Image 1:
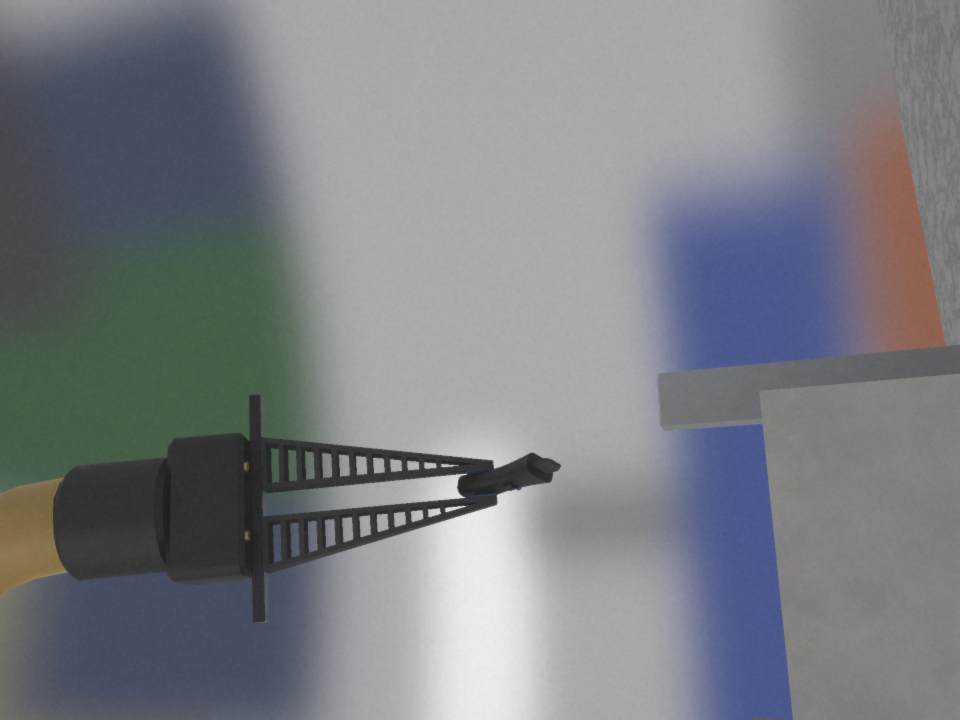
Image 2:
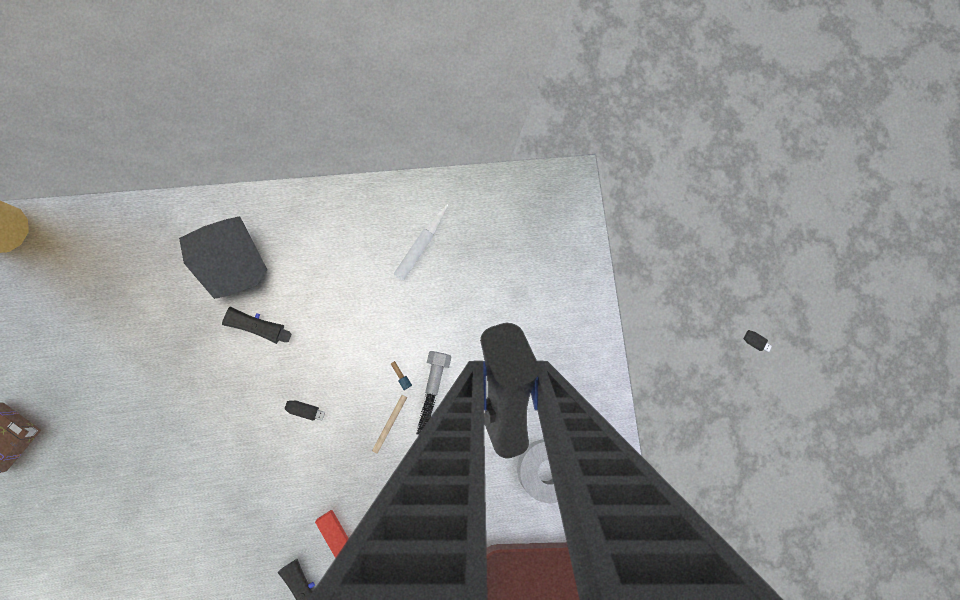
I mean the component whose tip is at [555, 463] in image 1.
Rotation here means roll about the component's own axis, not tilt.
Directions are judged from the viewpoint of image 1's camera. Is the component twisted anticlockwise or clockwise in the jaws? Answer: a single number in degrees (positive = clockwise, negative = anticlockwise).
19.5
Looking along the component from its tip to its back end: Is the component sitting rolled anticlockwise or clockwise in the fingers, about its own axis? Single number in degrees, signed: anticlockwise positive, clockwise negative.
-19.5
